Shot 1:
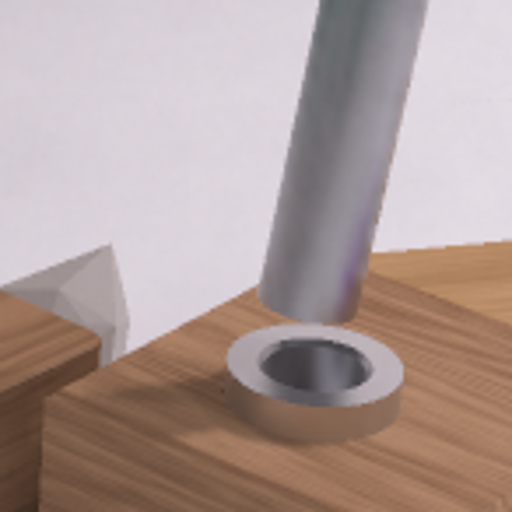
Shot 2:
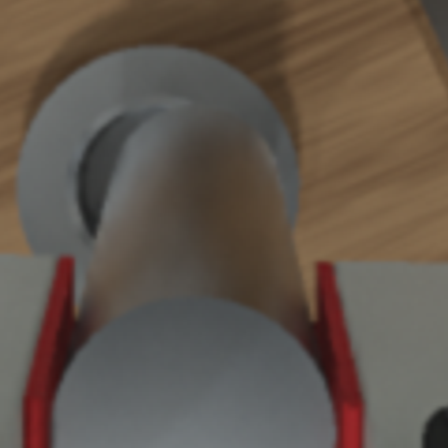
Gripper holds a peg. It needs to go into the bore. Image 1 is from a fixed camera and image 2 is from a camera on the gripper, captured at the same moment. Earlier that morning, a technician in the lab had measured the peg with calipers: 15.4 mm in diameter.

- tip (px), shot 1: (307,303)
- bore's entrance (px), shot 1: (315,364)
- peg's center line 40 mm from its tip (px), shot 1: (363,50)
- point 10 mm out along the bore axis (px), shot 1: (321,305)
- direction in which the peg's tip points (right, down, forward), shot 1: [-0.18, 0.86, 0.48]
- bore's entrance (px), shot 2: (157,187)
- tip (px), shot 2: (195,188)
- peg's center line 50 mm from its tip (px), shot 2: (194,298)
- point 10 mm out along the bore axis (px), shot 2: (155,190)
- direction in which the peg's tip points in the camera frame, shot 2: [0.03, -0.06, 1.00]
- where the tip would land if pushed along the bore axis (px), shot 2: (195,186)
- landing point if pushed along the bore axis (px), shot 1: (302,354)
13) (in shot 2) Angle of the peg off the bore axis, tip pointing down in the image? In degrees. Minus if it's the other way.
-8
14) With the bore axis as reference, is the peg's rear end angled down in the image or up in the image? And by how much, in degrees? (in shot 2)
down, 8 degrees
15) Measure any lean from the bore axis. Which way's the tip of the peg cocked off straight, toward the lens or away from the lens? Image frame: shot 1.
Toward
